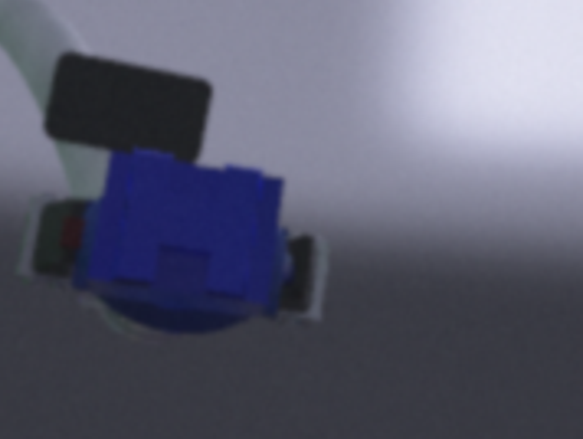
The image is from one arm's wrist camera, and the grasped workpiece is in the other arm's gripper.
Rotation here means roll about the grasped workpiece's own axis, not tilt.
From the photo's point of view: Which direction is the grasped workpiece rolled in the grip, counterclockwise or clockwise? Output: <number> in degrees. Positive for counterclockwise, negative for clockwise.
0
